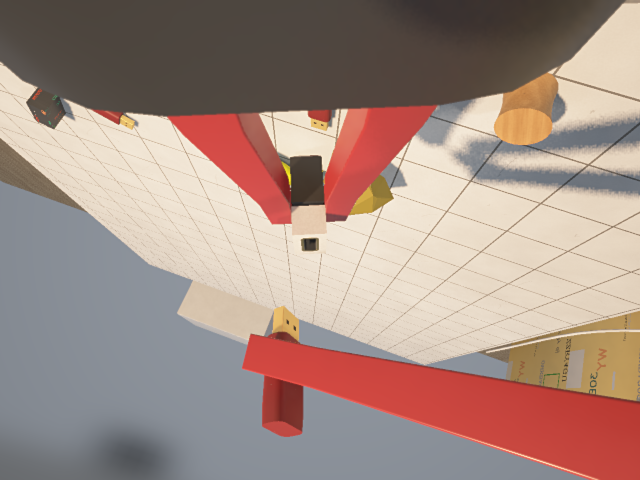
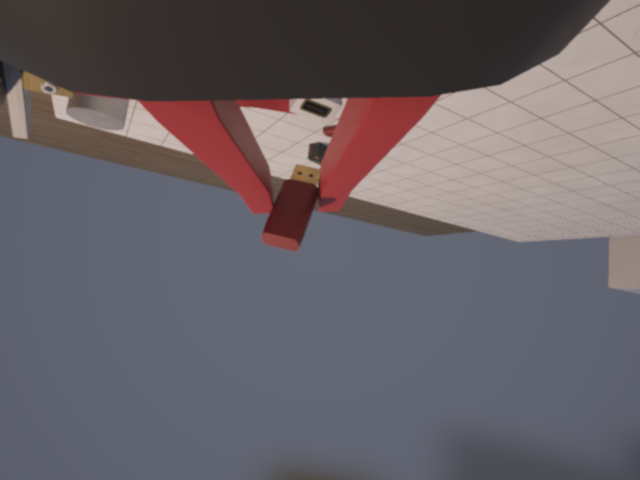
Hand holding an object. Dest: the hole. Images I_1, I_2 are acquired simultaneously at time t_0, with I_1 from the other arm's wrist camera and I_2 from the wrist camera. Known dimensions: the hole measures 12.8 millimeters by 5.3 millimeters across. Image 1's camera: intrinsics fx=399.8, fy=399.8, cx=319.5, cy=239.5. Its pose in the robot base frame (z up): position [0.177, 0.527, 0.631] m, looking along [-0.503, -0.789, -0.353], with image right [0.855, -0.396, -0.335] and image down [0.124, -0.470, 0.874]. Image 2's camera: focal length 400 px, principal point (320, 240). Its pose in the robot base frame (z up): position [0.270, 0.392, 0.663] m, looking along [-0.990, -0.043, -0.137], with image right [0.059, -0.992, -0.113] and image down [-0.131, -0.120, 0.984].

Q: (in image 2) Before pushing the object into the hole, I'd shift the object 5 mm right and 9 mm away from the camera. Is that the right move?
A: Not yet. That move goes the wrong way. Tilt the object's rear end 17.6° right and 8.7° away from the camera, pivoting on its tip. Turn it 27.1° clockwise, as seen from its rear end. Shift the object 5 mm right and 9 mm towards the camera. Then slide it straight in.
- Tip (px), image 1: (286, 314)
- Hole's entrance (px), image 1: (310, 244)
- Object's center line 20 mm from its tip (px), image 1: (285, 361)
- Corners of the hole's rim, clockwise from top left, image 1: (303, 239), (316, 238), (316, 250), (304, 250)
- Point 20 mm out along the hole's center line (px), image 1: (312, 290)
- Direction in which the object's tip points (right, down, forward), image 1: [-0.03, -0.73, 0.68]
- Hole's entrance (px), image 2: (316, 108)
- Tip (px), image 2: (308, 169)
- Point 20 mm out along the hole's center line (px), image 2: (318, 140)
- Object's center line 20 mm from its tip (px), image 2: (296, 200)
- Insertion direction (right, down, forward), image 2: [-0.06, -0.88, 0.48]
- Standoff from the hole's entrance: 29 mm
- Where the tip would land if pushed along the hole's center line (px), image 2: (305, 123)
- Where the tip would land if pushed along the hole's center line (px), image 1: (285, 245)
